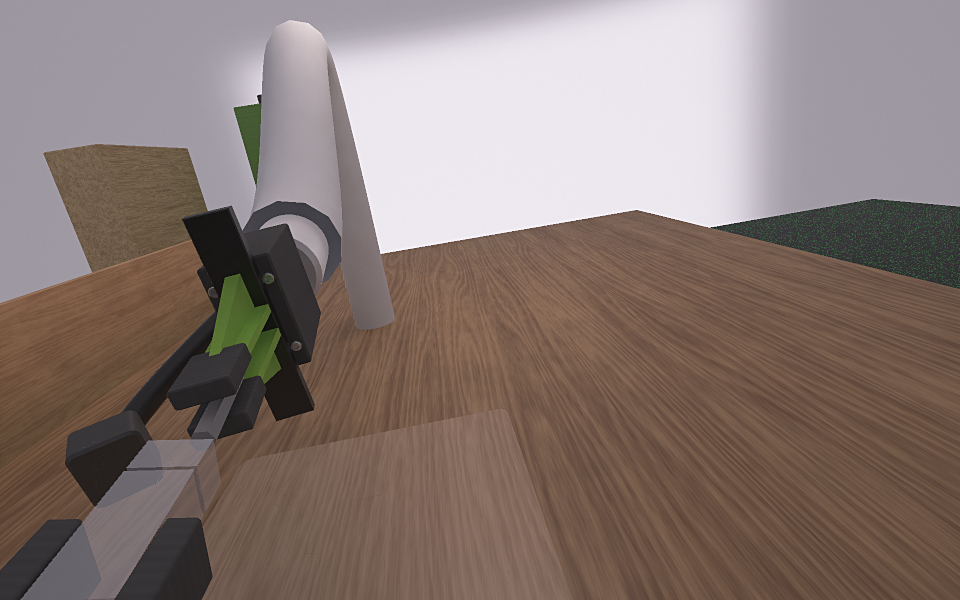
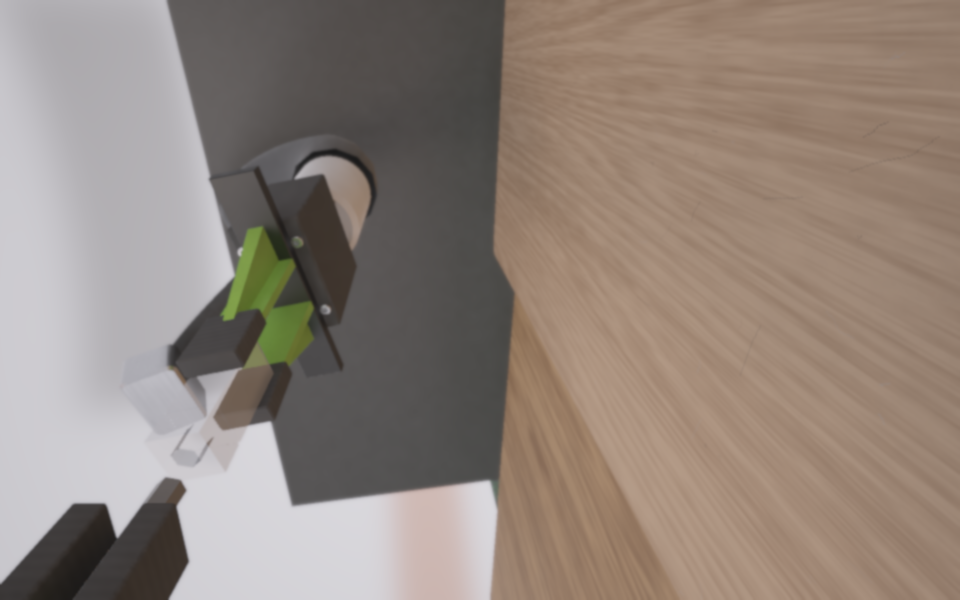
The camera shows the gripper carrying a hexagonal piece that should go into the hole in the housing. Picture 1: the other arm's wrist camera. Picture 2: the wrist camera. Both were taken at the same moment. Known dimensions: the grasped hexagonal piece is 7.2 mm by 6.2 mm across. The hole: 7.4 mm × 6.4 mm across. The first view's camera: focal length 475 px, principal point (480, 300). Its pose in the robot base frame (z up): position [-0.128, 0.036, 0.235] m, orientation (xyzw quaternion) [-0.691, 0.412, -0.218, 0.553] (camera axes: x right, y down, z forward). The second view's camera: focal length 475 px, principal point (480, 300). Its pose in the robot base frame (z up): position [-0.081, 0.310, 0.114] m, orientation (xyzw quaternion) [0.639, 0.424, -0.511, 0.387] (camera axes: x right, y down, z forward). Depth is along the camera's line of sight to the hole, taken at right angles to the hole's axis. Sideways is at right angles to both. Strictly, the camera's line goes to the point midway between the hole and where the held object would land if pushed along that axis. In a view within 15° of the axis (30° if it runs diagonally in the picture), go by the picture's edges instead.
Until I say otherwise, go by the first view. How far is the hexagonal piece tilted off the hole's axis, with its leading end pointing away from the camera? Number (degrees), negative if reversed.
-4
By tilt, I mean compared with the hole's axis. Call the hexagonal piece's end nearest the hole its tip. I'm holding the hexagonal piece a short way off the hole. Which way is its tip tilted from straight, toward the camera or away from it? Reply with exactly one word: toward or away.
toward
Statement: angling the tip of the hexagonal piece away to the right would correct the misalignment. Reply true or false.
false
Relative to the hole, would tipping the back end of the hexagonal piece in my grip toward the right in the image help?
Yes
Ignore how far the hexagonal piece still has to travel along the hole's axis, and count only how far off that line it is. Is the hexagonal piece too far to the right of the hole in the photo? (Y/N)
Y
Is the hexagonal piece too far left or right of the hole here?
right
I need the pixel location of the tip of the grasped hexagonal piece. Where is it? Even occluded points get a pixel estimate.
(202, 441)
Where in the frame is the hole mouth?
(185, 462)
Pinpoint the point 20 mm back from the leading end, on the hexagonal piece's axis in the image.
(221, 401)
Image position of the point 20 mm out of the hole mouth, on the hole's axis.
(215, 416)
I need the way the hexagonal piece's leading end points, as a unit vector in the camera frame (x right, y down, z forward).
[0.22, 0.37, -0.90]
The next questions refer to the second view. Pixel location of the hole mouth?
(185, 458)
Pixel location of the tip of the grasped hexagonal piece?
(171, 487)
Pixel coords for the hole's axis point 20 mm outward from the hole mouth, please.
(145, 527)
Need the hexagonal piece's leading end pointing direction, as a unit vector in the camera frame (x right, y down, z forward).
[-0.07, -0.40, 0.92]
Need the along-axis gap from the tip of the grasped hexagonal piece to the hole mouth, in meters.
0.0088 m
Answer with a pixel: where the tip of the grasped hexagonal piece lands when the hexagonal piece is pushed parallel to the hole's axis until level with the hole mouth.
(188, 459)
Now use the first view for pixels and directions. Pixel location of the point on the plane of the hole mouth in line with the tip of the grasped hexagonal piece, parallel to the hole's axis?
(188, 463)
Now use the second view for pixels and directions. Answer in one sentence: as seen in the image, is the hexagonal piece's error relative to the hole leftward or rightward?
Its error is rightward.
